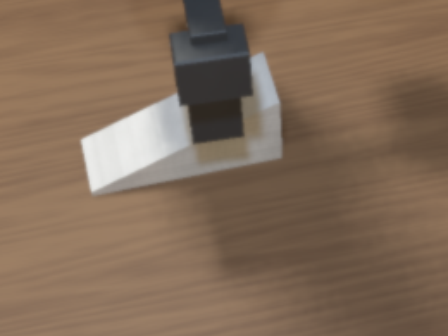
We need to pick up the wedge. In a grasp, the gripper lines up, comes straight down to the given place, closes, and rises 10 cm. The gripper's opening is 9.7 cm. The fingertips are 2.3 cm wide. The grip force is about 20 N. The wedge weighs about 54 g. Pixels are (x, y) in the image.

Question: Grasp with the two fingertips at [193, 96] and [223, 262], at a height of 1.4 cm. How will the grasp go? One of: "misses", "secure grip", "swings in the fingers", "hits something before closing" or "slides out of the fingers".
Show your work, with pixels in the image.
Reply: Way in: clear.
The fingers overlap it by 1.5 cm from their tips.
Width at the pads: 3.1 cm
Once gripped, the pads press on it head-on.
Weight: about 54 g
Center of mass: [206, 127], 0.3 cm horizontally from the middle of where it's gripped
The pads can hold that.
Answer: secure grip
